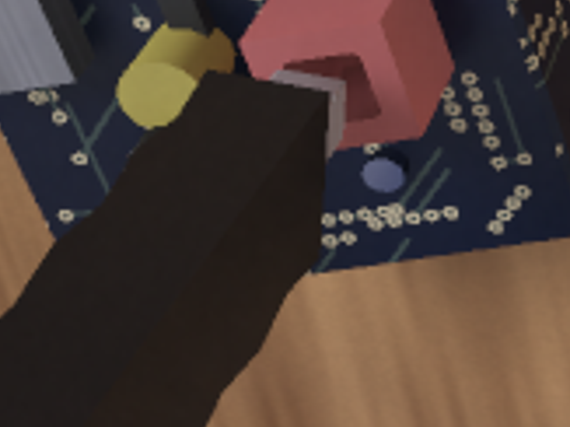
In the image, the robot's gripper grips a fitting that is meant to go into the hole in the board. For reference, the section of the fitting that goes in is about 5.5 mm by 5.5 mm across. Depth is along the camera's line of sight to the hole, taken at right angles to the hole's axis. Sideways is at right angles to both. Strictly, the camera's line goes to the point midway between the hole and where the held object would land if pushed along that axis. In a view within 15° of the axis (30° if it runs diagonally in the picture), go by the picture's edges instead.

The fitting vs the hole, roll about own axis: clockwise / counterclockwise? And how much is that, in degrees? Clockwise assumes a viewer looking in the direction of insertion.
Clockwise, 20°

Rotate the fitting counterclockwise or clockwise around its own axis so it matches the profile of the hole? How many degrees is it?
Counterclockwise, 20°

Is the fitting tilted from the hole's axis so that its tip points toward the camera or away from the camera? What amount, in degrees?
Away, 1°

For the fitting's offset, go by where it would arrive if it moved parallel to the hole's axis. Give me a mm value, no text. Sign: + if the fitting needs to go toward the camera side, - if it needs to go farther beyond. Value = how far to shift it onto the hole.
0.7

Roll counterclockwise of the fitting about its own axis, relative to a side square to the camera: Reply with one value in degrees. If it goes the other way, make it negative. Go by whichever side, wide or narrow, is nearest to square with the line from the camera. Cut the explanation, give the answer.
27

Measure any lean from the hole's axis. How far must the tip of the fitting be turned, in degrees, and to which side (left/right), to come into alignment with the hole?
5 degrees, left

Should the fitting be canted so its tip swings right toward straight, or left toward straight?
Left

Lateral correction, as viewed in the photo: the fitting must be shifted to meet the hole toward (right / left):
Right

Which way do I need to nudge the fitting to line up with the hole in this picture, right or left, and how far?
Right, 0.9 mm
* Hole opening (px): [331, 90]
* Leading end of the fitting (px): [310, 103]
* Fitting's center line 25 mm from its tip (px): [122, 354]
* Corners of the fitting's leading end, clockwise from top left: [276, 66], [348, 79], [344, 139], [274, 126]
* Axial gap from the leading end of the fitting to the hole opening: 1.3 mm
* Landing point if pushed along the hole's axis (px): [317, 92]
